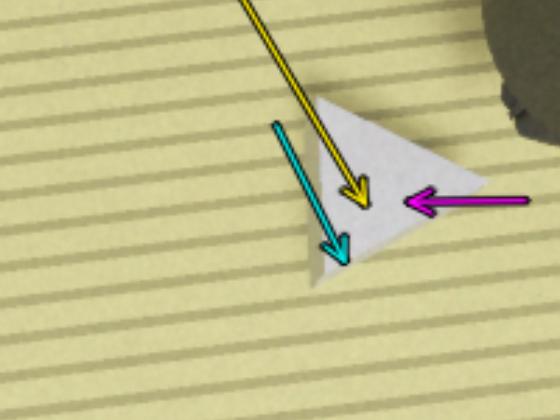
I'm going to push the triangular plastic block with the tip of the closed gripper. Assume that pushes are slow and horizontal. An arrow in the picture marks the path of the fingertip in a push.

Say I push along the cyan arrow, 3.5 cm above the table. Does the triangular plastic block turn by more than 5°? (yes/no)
yes
